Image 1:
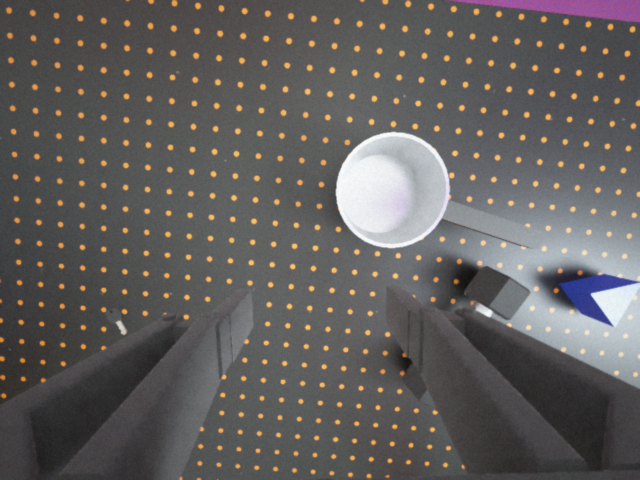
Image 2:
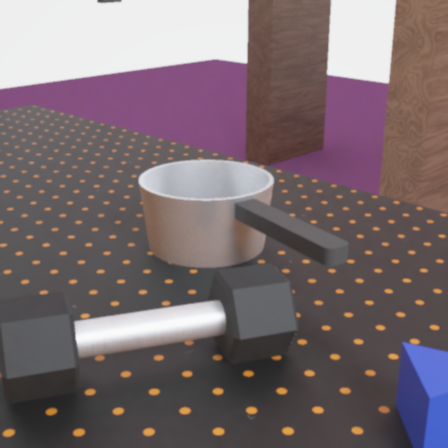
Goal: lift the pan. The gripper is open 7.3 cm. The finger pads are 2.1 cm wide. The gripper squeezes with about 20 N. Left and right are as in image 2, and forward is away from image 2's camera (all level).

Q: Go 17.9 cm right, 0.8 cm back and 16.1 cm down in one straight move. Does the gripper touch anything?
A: No
